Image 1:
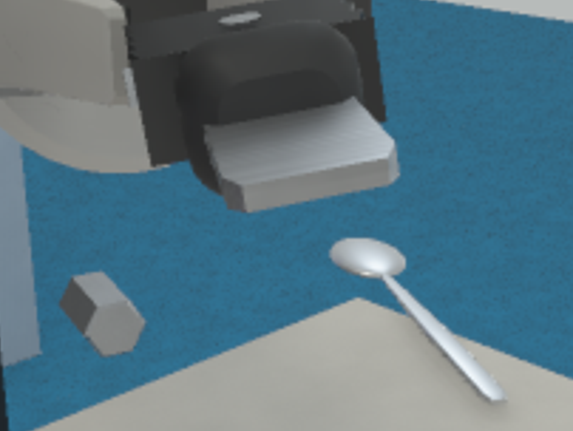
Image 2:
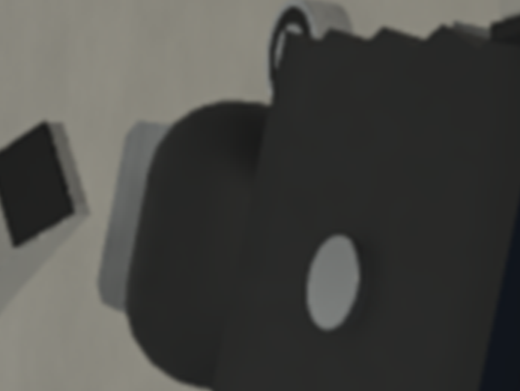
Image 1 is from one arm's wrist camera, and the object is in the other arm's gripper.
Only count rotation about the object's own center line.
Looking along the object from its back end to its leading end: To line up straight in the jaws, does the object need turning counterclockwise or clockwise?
Counterclockwise
